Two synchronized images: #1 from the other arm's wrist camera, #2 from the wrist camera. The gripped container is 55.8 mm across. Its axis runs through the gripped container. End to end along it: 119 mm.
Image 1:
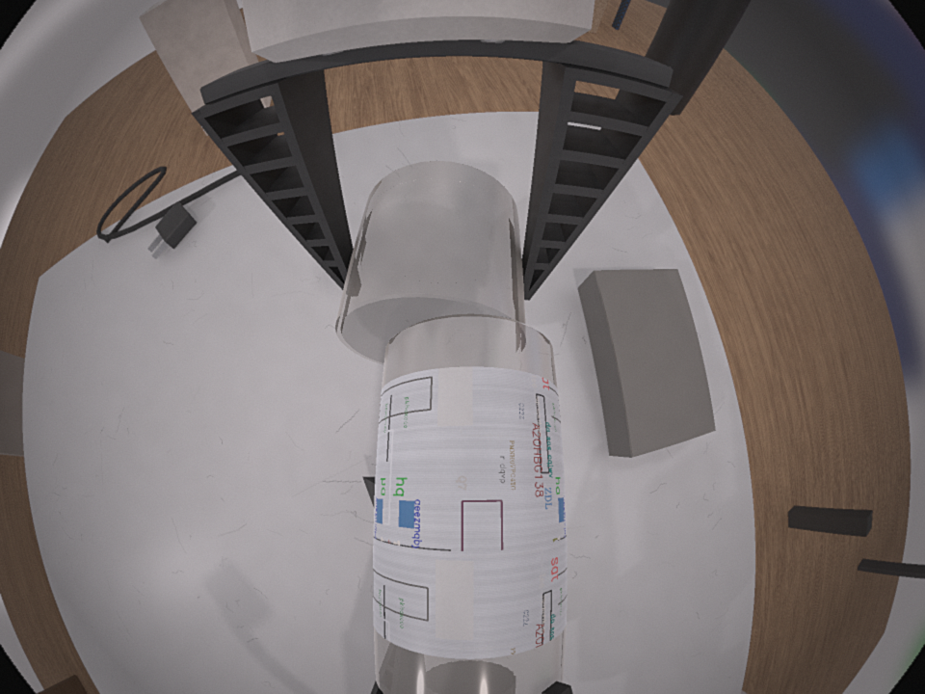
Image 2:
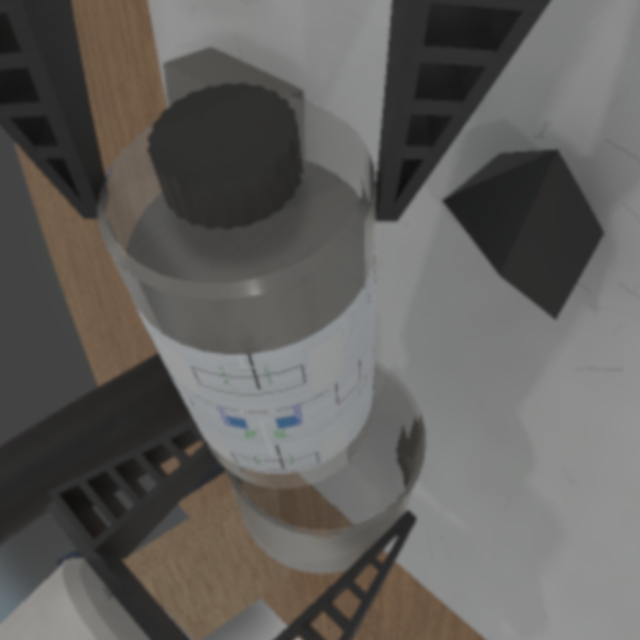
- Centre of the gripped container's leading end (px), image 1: (469, 353)
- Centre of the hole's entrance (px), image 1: (429, 343)
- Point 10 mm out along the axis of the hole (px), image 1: (427, 370)
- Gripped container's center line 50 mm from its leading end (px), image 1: (469, 508)
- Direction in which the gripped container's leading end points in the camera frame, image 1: [0.00, -0.90, 0.43]
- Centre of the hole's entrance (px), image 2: (323, 436)
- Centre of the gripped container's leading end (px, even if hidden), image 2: (286, 409)
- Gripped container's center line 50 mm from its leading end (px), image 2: (267, 328)
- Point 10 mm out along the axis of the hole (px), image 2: (323, 424)
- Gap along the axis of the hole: 4.6 mm
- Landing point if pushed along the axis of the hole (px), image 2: (287, 414)
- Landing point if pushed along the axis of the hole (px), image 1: (469, 341)
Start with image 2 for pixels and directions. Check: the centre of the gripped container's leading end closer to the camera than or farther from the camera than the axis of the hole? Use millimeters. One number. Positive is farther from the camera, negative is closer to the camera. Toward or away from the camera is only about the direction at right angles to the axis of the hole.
8.2
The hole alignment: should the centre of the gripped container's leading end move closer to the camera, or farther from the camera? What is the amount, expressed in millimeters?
Closer, 8.2 mm
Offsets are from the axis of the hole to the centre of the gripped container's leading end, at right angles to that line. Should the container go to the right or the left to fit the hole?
It should go to the right.
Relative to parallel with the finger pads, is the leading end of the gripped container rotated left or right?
Right
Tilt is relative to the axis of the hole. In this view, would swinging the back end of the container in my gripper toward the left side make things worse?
Yes
